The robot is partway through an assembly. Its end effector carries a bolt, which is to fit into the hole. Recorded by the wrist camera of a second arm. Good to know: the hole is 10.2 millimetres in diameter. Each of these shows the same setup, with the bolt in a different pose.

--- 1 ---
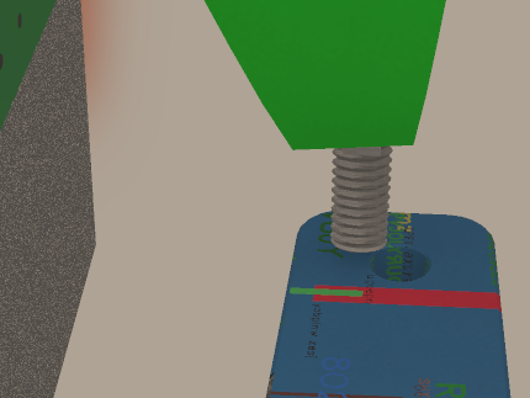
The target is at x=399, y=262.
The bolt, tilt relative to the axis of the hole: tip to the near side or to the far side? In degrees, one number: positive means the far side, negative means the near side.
-13.1

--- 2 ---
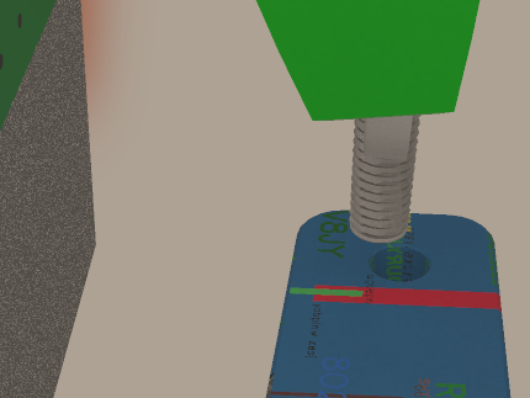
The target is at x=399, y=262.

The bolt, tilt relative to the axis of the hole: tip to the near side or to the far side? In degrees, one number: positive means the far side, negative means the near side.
1.2

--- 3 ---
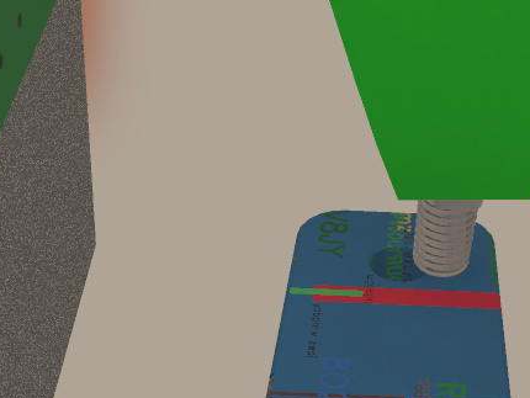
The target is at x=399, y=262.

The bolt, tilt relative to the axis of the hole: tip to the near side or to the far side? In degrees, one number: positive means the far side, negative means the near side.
5.3

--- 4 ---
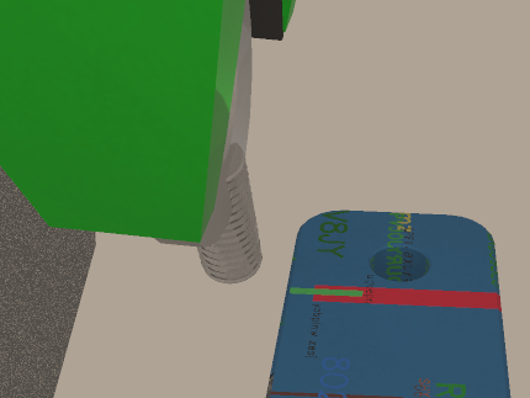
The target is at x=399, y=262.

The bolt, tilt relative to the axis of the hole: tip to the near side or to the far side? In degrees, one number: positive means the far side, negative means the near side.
16.1
